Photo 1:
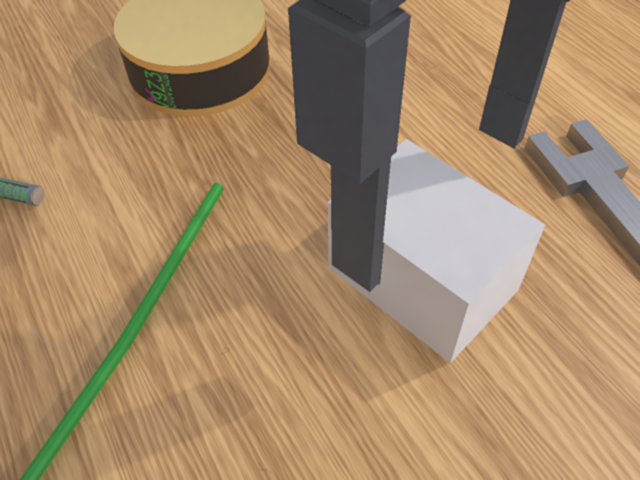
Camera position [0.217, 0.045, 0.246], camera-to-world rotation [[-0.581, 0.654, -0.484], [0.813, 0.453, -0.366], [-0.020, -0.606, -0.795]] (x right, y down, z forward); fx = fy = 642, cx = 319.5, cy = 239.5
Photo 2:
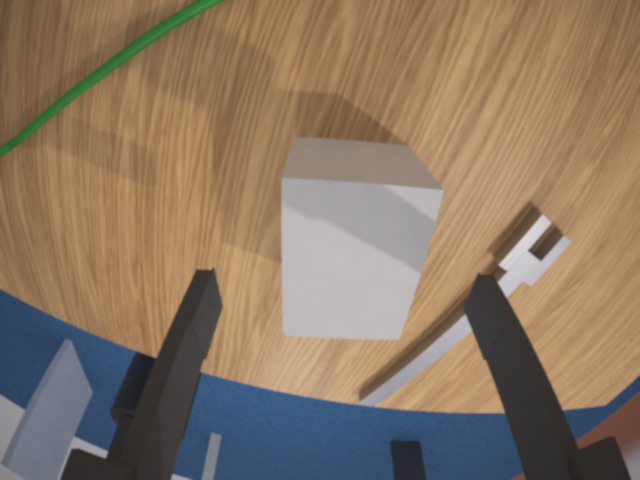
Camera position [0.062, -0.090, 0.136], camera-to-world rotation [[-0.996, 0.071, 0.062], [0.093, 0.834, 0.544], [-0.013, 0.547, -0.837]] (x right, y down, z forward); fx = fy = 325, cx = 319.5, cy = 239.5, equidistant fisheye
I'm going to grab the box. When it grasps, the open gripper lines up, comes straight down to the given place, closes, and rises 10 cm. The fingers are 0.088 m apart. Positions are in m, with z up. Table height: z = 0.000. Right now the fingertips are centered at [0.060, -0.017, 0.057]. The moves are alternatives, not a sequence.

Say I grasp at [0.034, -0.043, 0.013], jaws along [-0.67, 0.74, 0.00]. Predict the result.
It slips out as the fingers close.

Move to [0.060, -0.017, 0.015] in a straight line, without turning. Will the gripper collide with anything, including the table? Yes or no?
No

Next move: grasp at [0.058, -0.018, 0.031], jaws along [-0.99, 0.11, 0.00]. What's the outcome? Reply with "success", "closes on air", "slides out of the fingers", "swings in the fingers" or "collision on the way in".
success

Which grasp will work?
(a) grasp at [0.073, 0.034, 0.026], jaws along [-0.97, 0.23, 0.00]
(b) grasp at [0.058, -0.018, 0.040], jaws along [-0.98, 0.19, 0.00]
(b)

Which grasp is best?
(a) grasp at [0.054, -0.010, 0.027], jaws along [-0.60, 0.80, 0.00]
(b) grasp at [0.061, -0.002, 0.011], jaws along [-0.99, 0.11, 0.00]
(b)

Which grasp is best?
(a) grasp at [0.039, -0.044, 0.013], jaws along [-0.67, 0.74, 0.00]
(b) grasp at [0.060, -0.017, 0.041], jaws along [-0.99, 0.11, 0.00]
(b)

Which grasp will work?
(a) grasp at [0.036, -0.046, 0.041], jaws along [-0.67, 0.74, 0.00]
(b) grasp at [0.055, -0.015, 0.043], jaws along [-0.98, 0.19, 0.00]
(b)

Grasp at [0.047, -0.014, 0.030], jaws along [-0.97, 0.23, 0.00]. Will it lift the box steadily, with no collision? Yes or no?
Yes

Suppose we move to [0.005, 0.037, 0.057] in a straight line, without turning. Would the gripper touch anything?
No.
